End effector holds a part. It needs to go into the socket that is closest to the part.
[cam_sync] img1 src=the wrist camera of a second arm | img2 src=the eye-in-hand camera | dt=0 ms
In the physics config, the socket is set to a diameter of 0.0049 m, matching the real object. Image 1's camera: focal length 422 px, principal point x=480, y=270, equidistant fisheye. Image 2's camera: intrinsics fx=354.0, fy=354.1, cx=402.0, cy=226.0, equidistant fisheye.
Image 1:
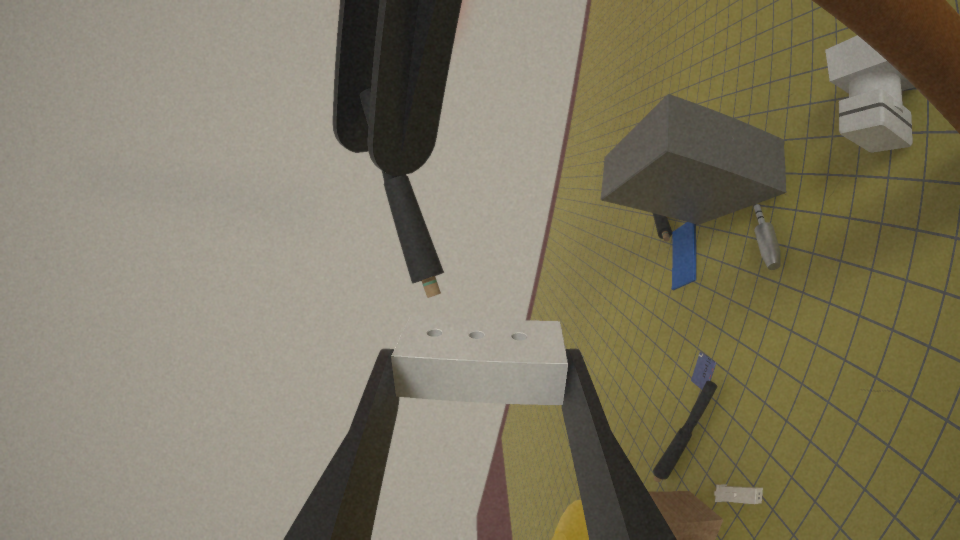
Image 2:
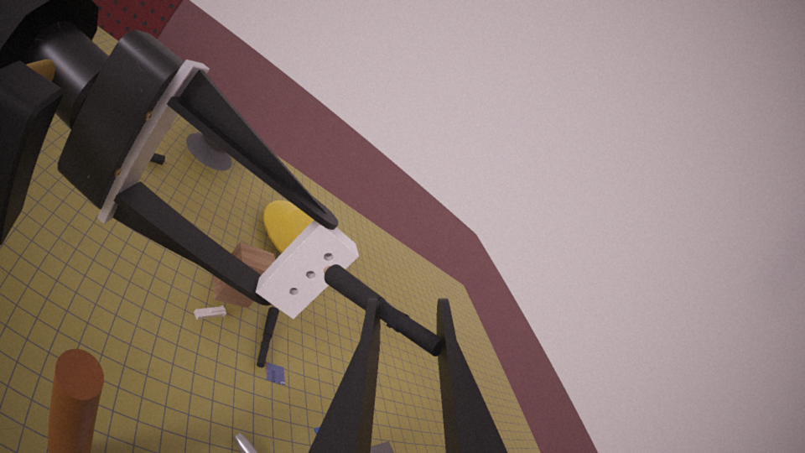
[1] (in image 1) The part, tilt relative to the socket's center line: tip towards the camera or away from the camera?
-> towards
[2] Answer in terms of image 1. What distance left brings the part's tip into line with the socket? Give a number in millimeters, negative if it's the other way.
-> 0.4
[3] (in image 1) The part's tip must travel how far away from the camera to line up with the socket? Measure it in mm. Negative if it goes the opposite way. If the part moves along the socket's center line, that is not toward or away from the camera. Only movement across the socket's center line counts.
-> 1.0
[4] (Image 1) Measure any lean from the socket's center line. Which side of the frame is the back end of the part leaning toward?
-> Left
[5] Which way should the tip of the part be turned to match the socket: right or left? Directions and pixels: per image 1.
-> Left
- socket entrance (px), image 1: x=434, y=332
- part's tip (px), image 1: x=434, y=295
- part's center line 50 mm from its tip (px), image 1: x=386, y=150
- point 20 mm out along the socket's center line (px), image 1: x=432, y=276
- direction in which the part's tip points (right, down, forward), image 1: [0.33, 0.95, -0.01]
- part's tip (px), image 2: x=327, y=270
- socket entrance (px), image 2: x=328, y=257
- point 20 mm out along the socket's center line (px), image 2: x=330, y=276
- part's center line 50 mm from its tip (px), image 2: x=396, y=319
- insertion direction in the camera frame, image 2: [-0.23, -0.37, 0.90]
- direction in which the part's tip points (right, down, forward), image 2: [-0.67, -0.29, 0.69]
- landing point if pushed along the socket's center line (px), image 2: x=326, y=257
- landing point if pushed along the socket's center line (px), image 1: x=436, y=334
